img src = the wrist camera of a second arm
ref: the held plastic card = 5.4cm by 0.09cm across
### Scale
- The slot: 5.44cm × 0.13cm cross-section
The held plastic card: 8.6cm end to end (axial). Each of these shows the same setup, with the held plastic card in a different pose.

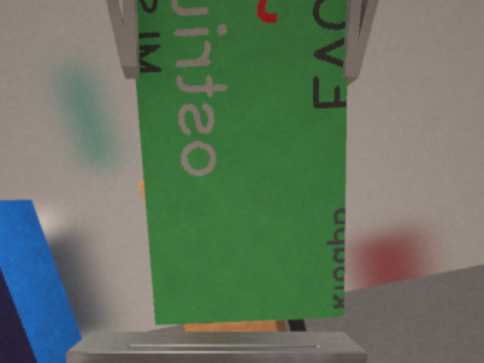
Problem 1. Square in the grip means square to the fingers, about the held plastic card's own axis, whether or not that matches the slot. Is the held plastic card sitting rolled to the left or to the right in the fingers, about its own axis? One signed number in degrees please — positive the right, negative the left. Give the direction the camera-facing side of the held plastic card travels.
-7
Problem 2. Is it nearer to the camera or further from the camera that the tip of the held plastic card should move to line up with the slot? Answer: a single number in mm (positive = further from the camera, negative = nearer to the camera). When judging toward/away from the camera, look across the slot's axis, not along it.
-0.6
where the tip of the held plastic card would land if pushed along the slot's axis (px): [248, 345]

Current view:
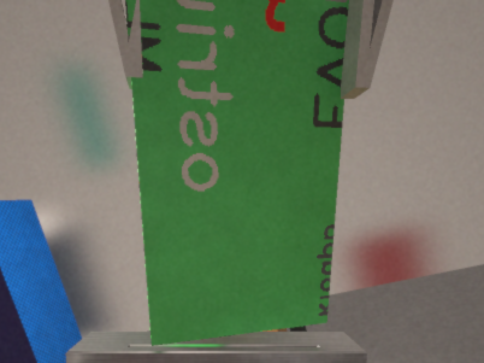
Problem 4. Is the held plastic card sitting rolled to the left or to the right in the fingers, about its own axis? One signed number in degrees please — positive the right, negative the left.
9
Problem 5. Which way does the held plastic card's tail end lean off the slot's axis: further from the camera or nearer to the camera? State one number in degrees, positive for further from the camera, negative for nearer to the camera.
-7
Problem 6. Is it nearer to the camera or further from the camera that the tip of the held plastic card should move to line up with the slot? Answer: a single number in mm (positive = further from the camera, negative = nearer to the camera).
-1.8
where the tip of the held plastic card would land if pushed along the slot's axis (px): [244, 344]

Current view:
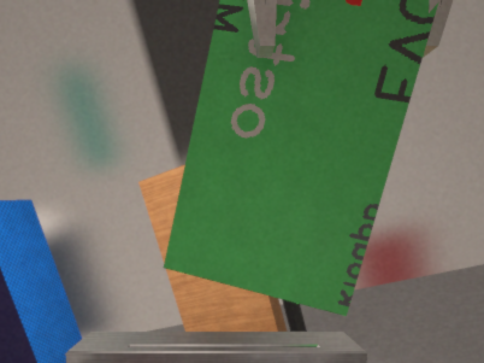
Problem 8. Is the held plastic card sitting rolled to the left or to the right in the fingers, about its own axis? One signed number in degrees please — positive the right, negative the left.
-12
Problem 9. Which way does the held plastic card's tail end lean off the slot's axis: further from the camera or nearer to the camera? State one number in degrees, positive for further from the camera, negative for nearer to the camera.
2
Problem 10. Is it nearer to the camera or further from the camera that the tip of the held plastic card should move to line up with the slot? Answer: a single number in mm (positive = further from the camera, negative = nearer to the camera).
-1.7
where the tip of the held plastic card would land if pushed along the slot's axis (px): [249, 344]

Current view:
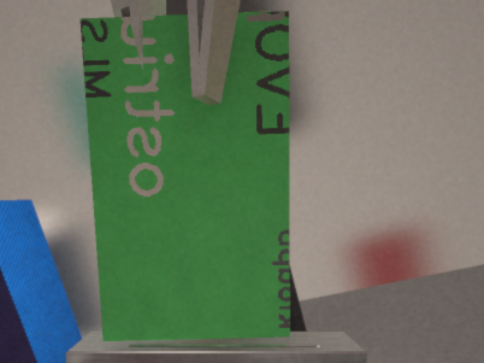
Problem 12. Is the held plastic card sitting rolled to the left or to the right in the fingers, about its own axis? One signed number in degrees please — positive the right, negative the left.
29
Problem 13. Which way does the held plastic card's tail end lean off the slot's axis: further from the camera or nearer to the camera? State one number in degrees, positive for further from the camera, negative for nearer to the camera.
3
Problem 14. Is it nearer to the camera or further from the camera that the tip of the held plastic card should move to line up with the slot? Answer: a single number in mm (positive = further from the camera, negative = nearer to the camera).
-0.3
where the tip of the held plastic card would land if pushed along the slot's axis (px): [196, 345]

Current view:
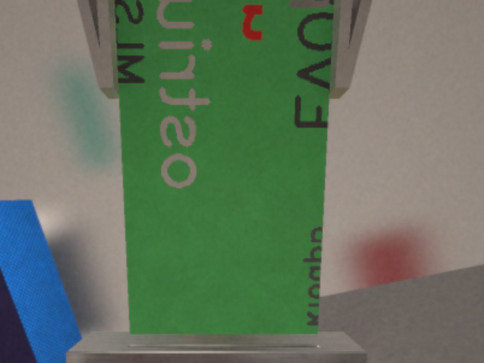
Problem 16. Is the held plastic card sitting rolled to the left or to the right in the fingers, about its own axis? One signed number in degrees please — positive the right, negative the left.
0
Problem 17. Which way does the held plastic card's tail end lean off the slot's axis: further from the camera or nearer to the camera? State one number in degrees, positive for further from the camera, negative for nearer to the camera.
0
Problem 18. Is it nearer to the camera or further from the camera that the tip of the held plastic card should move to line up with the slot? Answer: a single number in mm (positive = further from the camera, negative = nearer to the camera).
0.0
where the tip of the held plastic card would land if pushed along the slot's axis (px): [223, 345]

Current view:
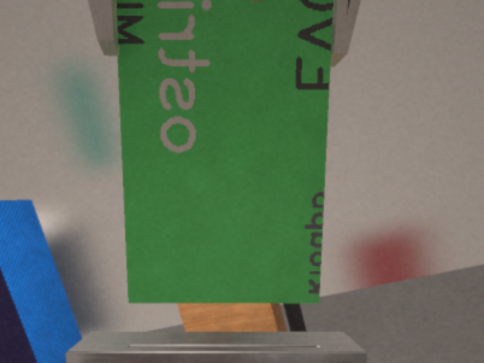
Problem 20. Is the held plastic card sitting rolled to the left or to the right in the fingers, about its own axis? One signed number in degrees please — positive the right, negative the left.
-6
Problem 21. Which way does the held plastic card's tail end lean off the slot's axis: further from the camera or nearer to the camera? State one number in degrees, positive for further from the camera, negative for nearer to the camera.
0
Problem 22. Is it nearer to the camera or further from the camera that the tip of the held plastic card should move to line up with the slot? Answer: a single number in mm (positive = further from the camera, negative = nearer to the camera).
0.2
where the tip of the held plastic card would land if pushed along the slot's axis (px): [223, 346]

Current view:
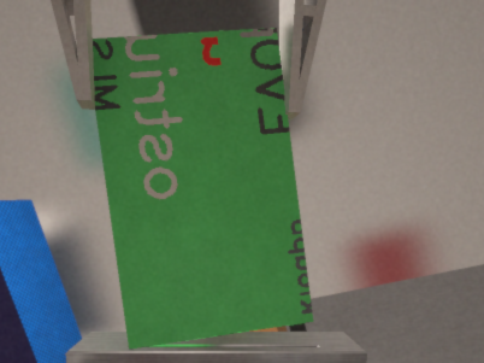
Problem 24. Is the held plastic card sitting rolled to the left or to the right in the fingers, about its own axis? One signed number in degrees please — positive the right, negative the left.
-4
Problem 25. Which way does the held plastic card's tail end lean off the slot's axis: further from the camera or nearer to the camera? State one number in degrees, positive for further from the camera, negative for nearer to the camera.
8
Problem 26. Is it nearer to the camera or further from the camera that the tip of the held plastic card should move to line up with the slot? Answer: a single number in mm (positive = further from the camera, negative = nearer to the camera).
-0.2
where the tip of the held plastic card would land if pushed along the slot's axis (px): [223, 345]

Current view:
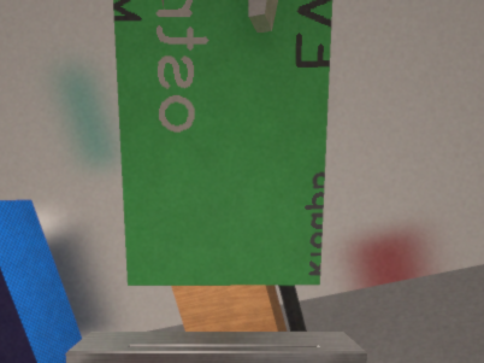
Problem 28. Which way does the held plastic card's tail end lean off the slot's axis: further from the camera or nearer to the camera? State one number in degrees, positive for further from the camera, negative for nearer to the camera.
0
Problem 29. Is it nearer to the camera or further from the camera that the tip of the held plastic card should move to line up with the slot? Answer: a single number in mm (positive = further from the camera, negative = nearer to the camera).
0.1
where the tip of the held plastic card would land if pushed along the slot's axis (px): [223, 346]
